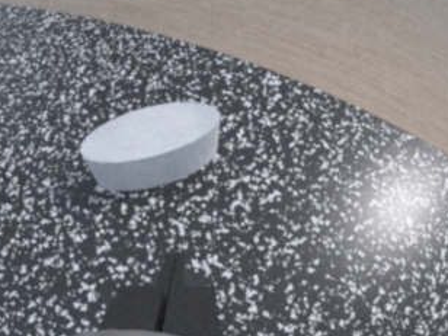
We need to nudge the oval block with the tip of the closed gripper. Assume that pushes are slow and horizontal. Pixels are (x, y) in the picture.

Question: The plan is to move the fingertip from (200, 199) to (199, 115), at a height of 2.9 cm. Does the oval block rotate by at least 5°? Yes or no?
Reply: Yes

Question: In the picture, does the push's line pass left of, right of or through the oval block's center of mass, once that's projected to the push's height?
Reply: Right of it

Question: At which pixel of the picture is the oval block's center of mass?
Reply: (153, 147)

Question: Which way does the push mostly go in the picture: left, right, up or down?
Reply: up
